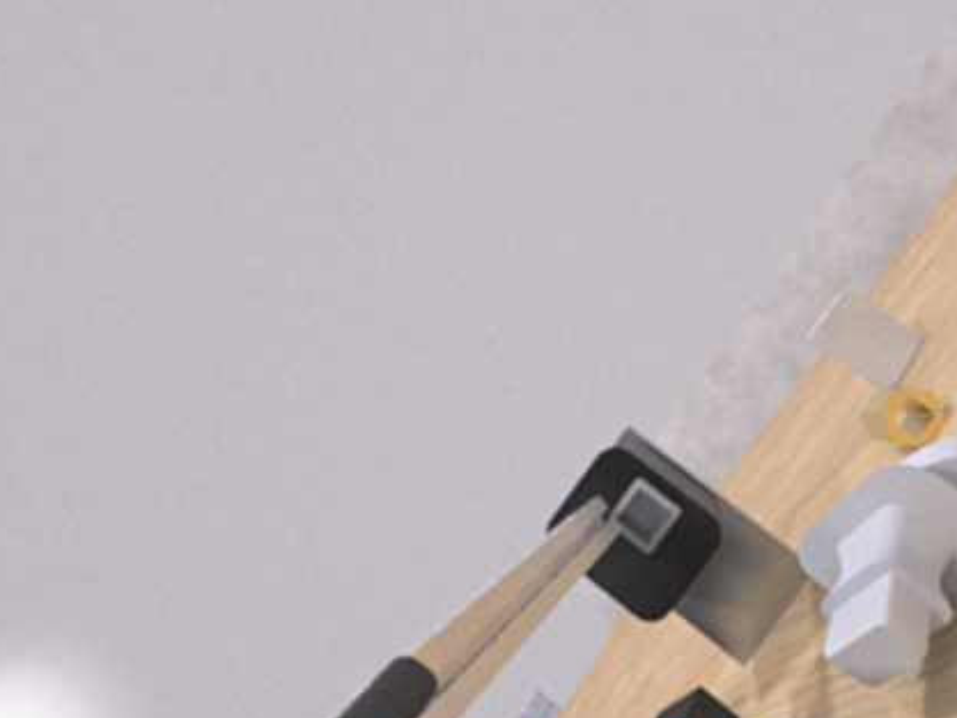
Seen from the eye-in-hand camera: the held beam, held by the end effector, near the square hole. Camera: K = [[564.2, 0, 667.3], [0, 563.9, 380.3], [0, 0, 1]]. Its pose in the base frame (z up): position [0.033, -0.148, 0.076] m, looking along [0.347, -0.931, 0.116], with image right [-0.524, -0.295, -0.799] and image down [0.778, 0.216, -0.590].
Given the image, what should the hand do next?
Tilt the held beam's rear end 7° right and 9° up in the image, pivoting on its tip. Turn it 18° counterclockwise, as seen from its rear end. Shift the held beam 16 mm right and 1 mm up in the image. Then push it straight in.
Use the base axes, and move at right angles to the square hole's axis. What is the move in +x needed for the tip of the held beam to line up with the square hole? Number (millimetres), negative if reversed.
-10
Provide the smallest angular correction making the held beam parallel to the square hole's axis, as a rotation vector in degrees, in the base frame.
[0, 0, 11]
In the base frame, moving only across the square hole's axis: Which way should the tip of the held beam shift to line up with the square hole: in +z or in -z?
-z
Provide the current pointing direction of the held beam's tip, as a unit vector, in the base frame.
[0.16, -0.99, -0.01]
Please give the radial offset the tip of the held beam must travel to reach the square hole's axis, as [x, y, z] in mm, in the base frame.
[-9.8, -3.7, -12.7]
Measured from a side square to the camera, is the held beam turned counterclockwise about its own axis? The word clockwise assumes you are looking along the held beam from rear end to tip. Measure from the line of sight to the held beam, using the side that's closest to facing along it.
No
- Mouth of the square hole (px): x=643, y=516
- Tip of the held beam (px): x=595, y=523
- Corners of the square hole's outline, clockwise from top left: x=639, y=487, x=671, y=512, x=647, y=544, x=615, y=519
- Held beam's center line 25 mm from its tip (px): x=569, y=547
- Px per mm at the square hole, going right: 2.5
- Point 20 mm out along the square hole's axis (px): x=635, y=525
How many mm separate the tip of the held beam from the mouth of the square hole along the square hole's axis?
Hard to tell from nearly end-on: probably 3 to 27 mm. A side view would help.
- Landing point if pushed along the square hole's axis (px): x=602, y=517
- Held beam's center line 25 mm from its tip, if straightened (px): x=578, y=536
